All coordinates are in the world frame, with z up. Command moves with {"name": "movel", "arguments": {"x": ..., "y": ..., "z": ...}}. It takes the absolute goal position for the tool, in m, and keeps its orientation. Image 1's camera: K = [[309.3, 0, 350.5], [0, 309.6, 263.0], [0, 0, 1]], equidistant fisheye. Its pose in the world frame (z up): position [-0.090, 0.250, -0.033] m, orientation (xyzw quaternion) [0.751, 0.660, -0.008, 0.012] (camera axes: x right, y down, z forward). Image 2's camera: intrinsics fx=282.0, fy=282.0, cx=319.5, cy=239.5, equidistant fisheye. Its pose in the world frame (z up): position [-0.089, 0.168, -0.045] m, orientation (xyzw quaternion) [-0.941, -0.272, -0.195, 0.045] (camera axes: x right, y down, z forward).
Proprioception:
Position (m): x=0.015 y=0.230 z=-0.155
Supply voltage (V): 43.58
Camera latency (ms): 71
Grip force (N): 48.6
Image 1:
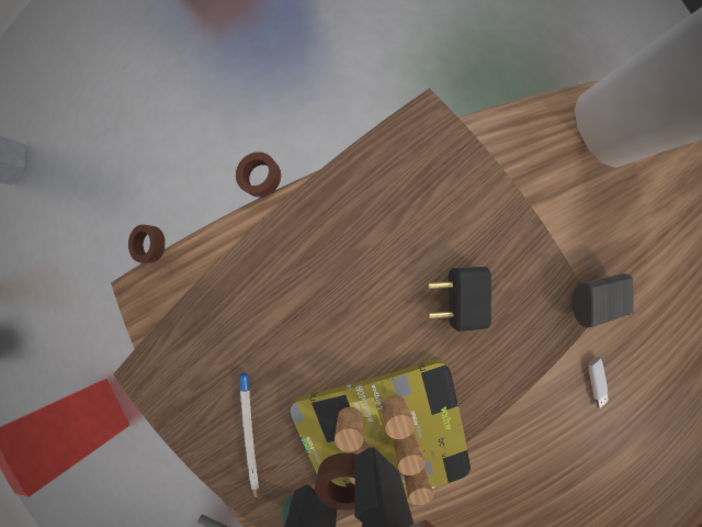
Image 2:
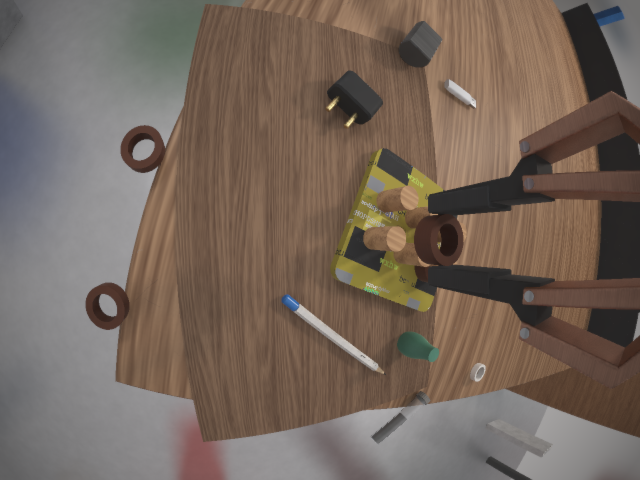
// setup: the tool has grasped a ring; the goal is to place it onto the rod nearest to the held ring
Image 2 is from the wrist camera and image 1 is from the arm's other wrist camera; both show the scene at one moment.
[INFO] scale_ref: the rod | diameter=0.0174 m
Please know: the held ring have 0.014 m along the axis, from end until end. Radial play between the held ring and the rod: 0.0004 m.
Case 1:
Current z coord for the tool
-0.155

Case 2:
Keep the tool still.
{"name": "movel", "arguments": {"x": 0.015, "y": 0.230, "z": -0.155}}
